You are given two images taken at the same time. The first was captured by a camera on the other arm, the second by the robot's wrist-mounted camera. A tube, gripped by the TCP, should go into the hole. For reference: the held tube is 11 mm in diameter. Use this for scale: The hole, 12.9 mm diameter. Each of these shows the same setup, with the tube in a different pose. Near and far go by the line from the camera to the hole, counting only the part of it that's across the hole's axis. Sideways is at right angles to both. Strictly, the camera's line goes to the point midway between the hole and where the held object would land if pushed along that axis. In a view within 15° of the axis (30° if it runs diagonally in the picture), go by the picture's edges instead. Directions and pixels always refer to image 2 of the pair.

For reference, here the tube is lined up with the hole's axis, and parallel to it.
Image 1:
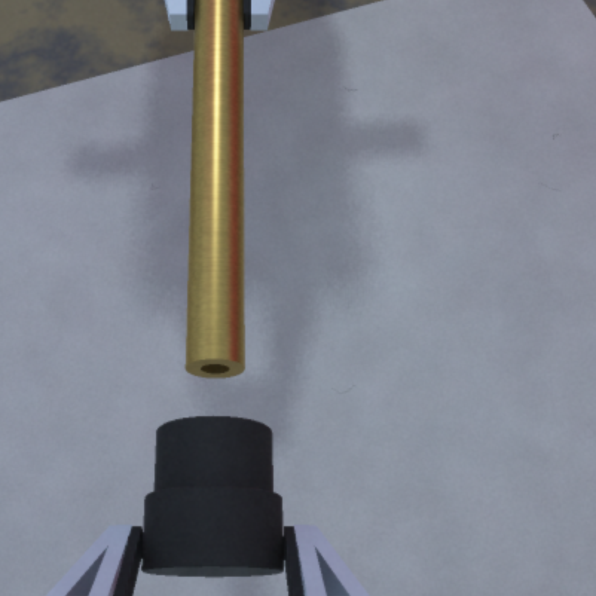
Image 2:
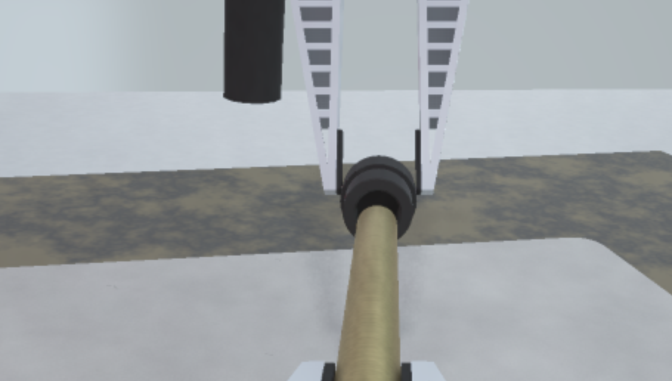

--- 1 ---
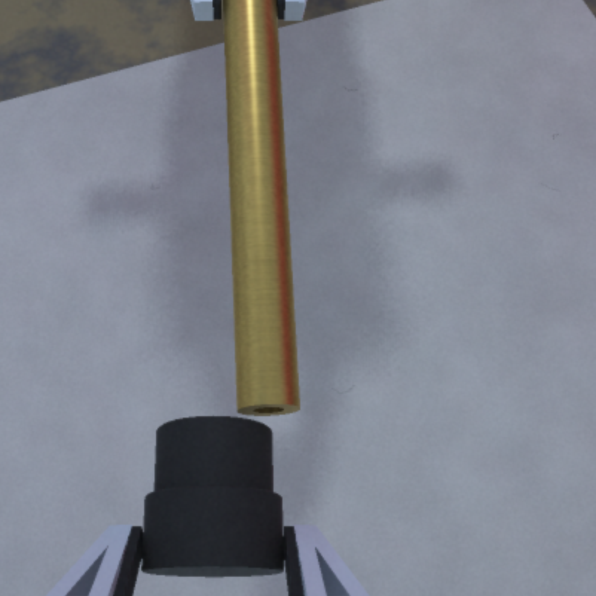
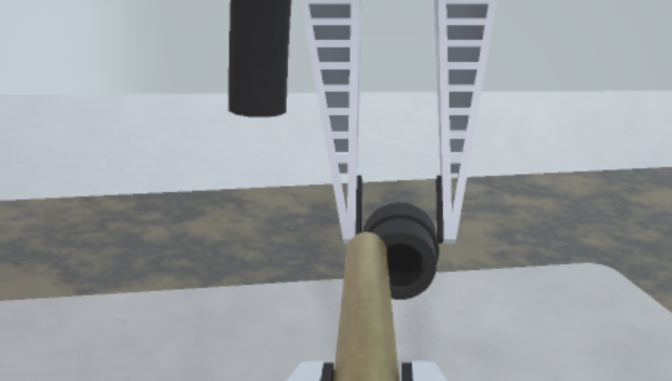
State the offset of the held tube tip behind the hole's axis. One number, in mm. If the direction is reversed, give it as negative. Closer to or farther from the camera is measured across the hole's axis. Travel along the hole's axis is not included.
-5.0

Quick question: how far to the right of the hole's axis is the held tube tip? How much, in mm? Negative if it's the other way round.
-9.6
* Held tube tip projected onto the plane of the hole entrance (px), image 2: (366, 248)
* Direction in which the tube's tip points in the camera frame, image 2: [-0.03, -0.12, 0.99]
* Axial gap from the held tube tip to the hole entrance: 2.3 mm

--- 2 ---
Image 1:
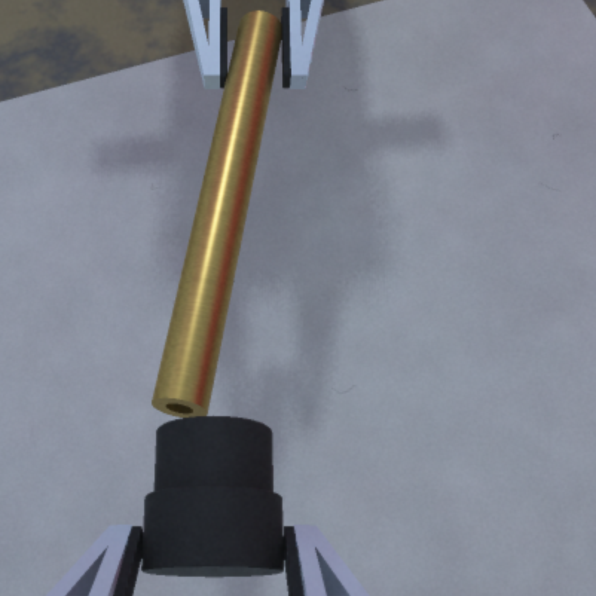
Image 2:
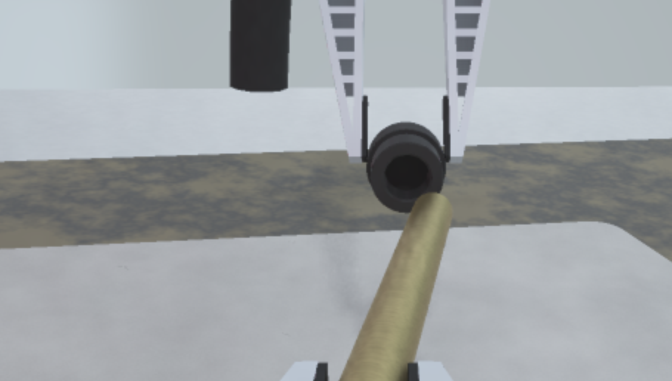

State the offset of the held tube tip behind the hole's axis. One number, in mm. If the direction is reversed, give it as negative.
8.7

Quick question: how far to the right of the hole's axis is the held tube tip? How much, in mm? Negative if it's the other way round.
5.7
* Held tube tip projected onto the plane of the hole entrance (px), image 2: (431, 205)
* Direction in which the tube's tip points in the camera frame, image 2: [0.17, -0.26, 0.95]
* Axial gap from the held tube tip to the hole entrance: 6.3 mm

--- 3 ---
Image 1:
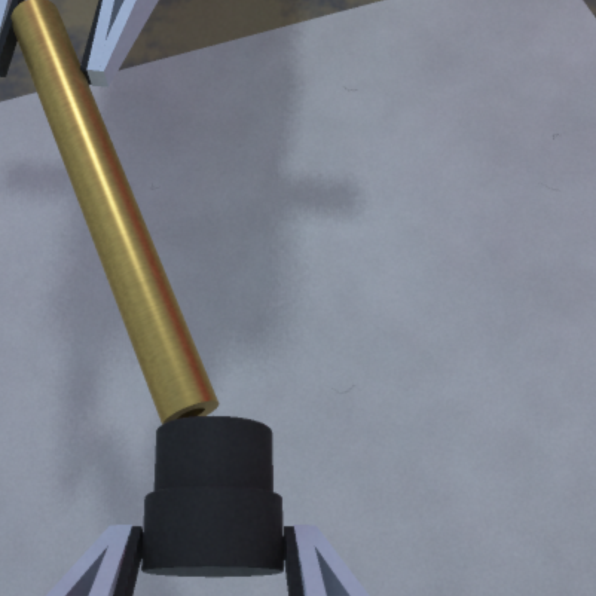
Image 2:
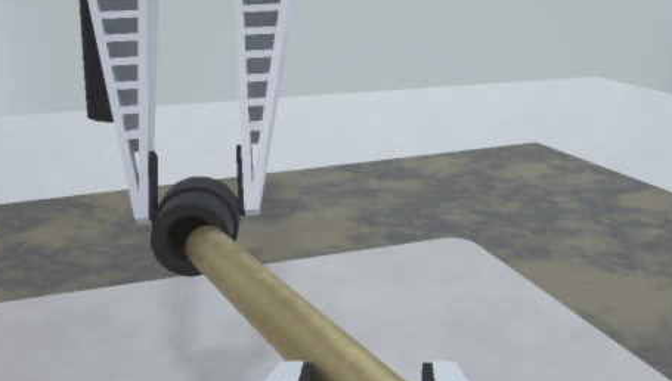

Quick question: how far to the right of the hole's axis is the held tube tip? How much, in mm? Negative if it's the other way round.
4.3
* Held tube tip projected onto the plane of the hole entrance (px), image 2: (207, 242)
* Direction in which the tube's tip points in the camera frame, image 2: [-0.50, -0.16, 0.85]
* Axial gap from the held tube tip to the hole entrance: 3.2 mm
